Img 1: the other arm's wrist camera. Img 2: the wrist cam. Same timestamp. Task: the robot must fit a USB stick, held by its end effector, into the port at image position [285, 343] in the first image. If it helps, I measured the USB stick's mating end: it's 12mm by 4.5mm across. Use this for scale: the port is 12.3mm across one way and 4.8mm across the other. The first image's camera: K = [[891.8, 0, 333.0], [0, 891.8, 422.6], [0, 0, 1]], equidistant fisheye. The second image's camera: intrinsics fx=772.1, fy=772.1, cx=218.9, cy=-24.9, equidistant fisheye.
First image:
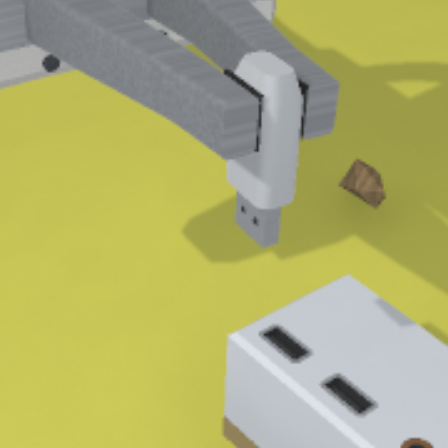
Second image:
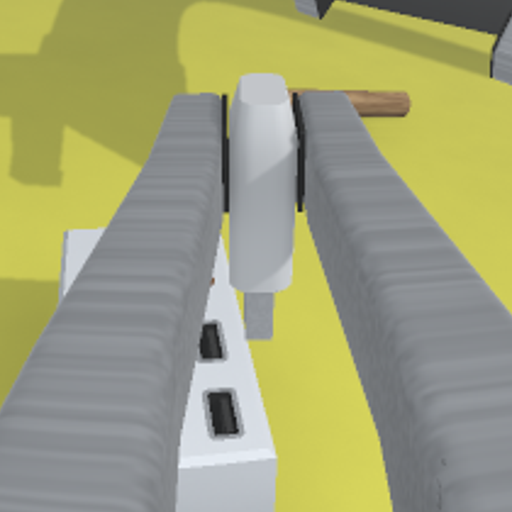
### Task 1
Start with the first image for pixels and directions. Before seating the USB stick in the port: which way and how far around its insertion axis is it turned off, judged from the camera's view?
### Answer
clockwise 8.1°
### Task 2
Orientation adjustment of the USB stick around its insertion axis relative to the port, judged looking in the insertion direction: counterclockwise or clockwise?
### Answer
counterclockwise
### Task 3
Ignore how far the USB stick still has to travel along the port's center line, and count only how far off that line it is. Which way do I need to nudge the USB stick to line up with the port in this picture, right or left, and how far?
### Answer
Right, 9.4 mm
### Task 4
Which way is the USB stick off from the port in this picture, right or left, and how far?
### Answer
Left, 9.4 mm
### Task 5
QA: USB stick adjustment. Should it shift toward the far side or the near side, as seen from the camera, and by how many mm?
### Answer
Near side, 1.9 mm
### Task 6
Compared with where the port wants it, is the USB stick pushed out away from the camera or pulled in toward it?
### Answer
Pushed out
